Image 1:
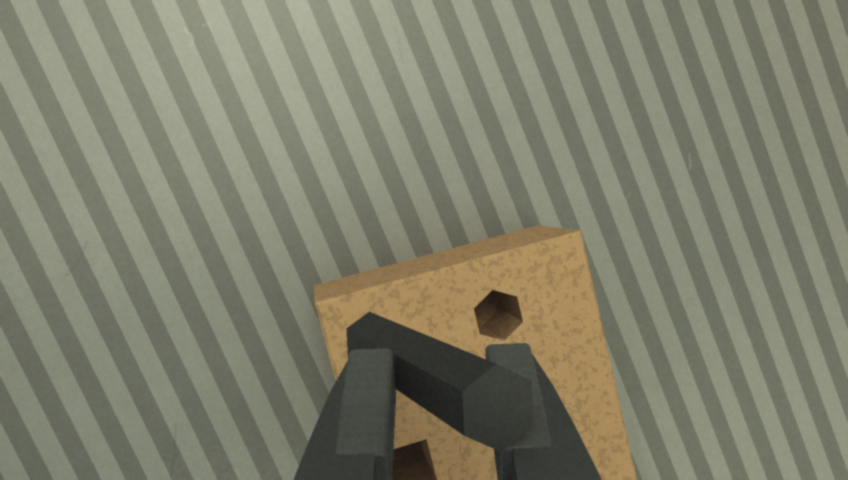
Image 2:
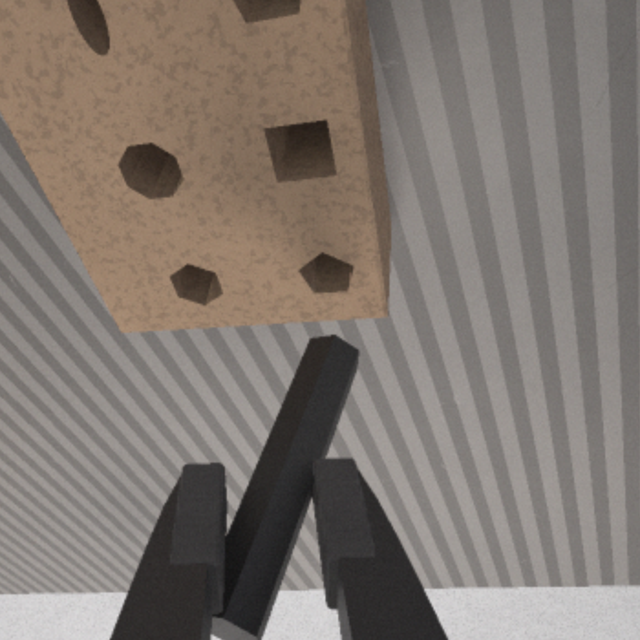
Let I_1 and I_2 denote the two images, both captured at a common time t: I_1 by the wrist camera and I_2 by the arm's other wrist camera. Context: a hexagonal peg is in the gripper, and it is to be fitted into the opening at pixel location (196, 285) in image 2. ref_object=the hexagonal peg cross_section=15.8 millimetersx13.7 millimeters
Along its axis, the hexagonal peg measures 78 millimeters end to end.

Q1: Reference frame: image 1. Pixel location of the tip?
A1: (370, 339)
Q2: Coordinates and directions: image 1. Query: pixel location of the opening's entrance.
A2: (498, 315)
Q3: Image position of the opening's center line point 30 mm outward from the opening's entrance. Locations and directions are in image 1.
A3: (527, 332)
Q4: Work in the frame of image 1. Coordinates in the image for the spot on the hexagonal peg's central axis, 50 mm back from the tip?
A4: (438, 375)
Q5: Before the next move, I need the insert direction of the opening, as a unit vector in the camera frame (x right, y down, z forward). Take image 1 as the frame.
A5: [-0.16, -0.06, 0.98]
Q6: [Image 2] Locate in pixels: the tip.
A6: (333, 353)
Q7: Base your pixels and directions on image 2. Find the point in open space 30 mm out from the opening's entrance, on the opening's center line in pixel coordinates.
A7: (173, 359)
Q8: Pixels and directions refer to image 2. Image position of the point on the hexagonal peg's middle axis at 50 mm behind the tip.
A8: (272, 512)
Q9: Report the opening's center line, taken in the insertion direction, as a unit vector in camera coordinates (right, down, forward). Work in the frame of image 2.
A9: [0.15, -0.75, 0.64]
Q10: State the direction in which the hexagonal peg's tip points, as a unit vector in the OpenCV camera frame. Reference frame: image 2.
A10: [0.35, -0.73, 0.58]
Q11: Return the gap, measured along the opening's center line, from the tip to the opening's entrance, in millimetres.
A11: 23 mm
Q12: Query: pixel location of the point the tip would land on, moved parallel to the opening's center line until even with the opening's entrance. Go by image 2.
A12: (339, 296)
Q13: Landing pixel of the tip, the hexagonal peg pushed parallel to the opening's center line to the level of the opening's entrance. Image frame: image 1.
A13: (364, 325)
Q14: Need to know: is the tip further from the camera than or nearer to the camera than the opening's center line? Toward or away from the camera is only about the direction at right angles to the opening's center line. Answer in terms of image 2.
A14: Nearer
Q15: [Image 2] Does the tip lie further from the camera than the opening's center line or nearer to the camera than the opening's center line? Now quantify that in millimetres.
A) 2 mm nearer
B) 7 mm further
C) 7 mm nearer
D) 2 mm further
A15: C
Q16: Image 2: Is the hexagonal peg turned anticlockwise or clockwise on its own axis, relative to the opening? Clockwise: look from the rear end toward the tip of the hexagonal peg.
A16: Clockwise
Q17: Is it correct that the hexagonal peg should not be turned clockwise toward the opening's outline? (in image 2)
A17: Yes
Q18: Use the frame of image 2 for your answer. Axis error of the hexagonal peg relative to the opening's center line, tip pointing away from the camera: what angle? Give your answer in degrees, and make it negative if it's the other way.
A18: -3
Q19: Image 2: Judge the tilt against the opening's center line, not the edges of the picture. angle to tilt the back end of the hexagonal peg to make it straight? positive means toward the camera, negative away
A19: +3°
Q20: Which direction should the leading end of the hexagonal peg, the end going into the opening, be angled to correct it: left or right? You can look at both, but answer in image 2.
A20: left
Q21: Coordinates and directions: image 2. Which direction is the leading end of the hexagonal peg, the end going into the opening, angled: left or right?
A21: right
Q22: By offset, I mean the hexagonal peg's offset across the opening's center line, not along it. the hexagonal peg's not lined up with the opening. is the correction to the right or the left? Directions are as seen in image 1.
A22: to the right
